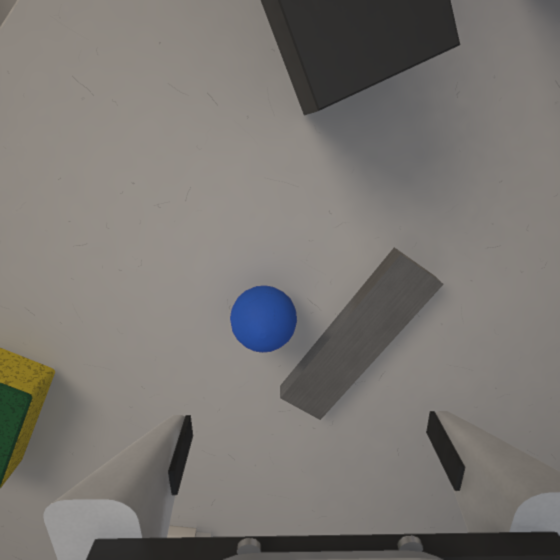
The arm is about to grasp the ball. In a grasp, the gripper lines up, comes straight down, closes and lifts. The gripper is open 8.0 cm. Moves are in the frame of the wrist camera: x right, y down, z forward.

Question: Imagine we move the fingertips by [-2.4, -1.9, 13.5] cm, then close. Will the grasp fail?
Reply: No

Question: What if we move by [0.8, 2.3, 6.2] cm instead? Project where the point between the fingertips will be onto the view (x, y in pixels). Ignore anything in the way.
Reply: [315, 422]

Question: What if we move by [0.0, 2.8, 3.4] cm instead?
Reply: [303, 458]
